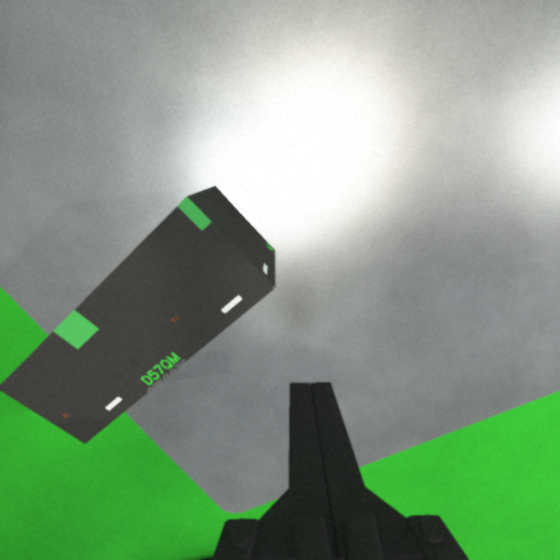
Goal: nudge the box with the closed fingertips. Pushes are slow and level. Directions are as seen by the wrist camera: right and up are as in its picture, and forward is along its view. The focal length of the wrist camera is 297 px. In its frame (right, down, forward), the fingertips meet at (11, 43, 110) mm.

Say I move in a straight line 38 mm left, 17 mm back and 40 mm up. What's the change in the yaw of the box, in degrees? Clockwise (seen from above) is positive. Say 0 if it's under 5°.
-24

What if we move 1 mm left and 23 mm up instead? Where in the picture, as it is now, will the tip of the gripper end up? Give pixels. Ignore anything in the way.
(307, 333)

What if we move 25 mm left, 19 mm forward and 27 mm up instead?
(248, 315)

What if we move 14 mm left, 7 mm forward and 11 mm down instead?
(273, 415)

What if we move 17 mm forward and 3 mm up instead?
(305, 371)

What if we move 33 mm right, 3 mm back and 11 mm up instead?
(401, 368)
